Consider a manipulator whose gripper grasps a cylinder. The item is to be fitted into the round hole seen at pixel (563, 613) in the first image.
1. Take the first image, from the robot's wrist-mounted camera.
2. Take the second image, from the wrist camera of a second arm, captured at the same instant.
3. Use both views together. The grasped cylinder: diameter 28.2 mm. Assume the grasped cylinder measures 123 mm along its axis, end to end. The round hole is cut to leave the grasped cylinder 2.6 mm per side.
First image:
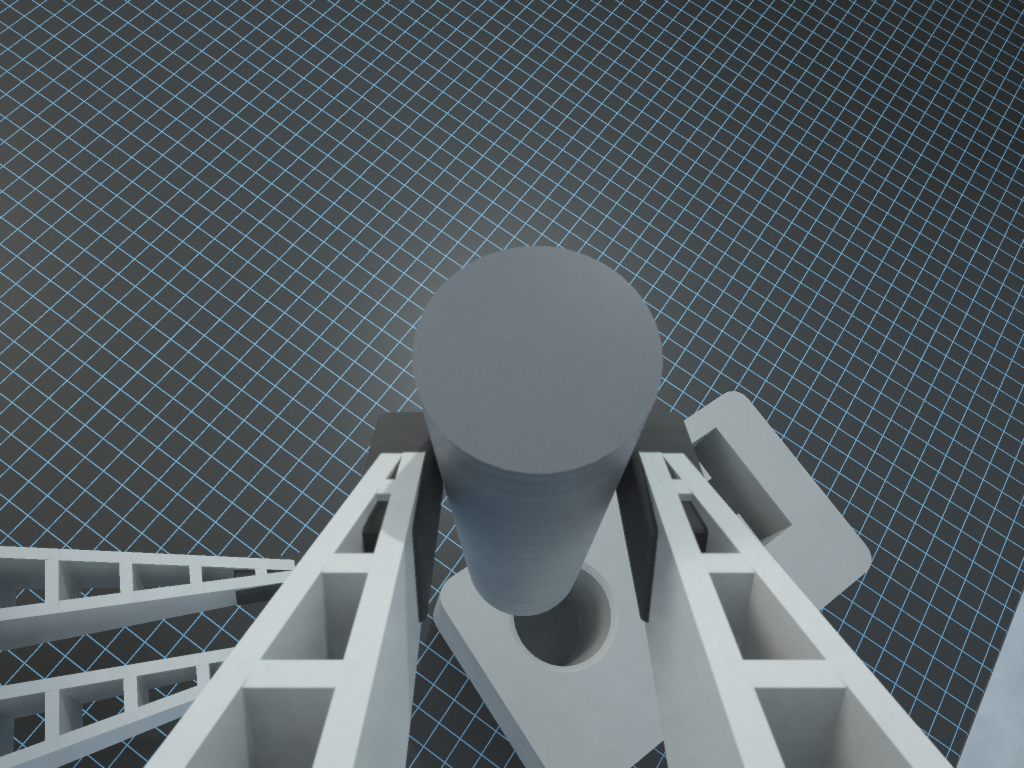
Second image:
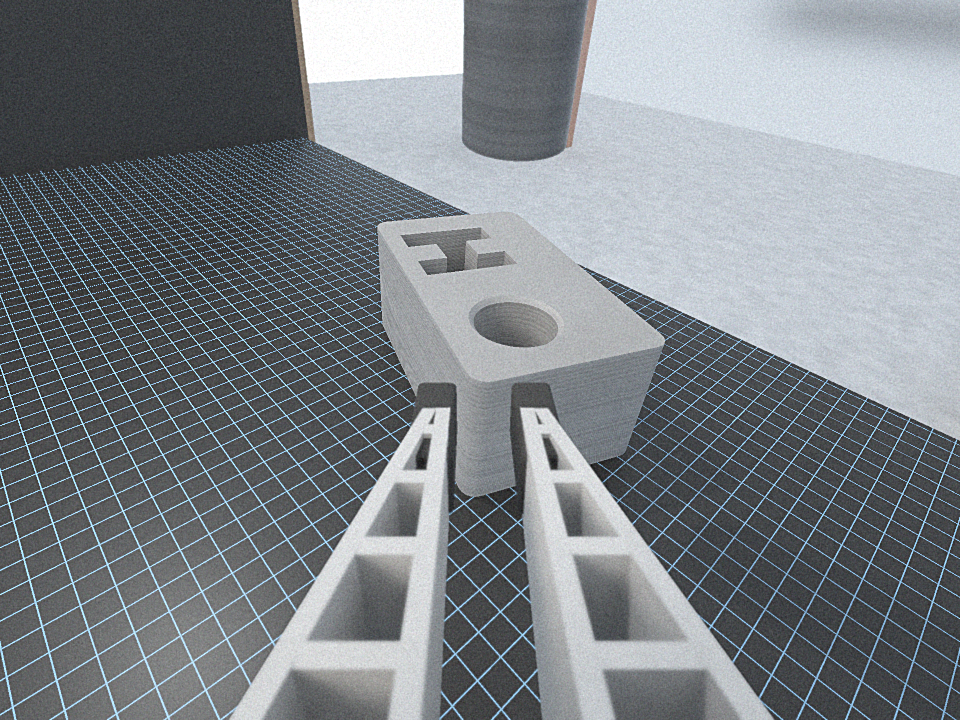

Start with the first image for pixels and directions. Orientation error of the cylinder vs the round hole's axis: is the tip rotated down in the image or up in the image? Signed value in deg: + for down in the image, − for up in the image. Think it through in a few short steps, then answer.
Tip at (523,558)
50 mm back along its center line: (526,510)
If it were straight, that would be at (559,513)
The difference has a component of 2.6 px up in the image
At about 5.03 px/mm, that's 2.6 / 5.03 = 0.5 mm
Its tail end leans asin(0.5 / 50) = 1° that way, so its tip points down in the image
Final answer: +1
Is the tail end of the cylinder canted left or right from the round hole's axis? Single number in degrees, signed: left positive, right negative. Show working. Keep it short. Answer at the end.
Tip at (523,558)
50 mm back along its center line: (526,510)
If it were straight, that would be at (559,513)
The difference has a component of 32.5 px left
At about 5.04 px/mm, that's 32.5 / 5.04 = 6.4 mm
Its tail end leans asin(6.4 / 50) = 7° that way, so its tip points right
Final answer: +7
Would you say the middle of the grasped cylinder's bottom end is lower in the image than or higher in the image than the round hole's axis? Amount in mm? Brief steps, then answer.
Tip at (523,558), round hole at (563,613)
Gap along the axis ≈ 70.3 mm
Pushed straight in, it lands at (493,595)
Its miss has a component of 16.3 px up in the image
Scale that way ≈ 3.09 px/mm
Offset = 16.3 / 3.09 = 5.3 mm
Final answer: Higher, 5.3 mm
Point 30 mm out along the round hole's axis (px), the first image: (582,601)
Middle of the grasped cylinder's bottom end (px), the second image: (514,139)
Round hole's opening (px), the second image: (516,319)
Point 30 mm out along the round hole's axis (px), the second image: (526,247)
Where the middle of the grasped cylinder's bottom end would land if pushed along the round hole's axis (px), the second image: (491,351)
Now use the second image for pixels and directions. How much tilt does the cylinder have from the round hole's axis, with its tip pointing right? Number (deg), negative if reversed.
+1
